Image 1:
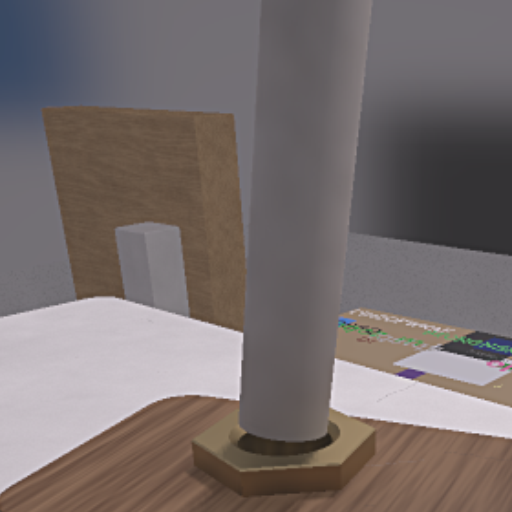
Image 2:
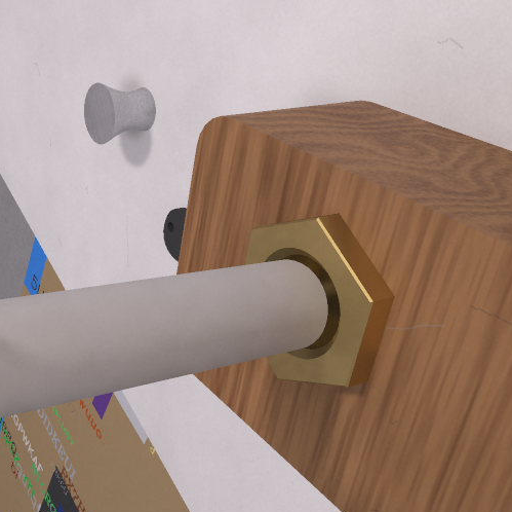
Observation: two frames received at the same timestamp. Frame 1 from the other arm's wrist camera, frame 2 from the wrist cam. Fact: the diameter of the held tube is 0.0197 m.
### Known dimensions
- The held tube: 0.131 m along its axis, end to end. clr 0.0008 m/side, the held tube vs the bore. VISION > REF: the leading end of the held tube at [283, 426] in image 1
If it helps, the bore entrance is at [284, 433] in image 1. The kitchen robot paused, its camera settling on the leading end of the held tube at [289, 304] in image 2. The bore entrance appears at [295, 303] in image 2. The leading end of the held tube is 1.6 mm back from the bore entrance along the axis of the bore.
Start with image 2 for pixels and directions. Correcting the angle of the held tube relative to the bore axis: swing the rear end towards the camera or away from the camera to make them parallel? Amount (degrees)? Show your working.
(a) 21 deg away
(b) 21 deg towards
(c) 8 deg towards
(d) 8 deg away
Tip at [289, 304]
50 mm back along its center line: [108, 337]
If it were straight, that would be at [91, 351]
The difference has a component of 17.8 px towards the camera
At about 2.44 px/mm, that's 17.8 / 2.44 = 7.3 mm
Its rear end leans asin(7.3 / 50) = 8° that way, so its tip points away from the camera
Answer: d

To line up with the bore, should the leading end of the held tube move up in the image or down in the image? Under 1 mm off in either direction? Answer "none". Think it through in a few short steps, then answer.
Tip at [289, 304], bore at [295, 303]
Gap along the axis ≈ 1.6 mm
Pushed straight in, it lands at [294, 303]
Its miss has a component of 0.6 px up in the image
Scale that way ≈ 4.6 px/mm
Offset = 0.6 / 4.6 = 0.1 mm
Answer: none

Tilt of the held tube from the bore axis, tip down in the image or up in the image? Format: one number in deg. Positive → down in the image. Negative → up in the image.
2

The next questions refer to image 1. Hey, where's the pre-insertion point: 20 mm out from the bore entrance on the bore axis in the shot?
[279, 344]

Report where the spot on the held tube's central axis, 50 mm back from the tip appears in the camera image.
[302, 179]

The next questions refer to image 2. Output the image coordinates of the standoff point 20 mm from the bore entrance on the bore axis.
[222, 320]

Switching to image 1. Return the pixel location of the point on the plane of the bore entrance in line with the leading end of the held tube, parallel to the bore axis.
[283, 433]
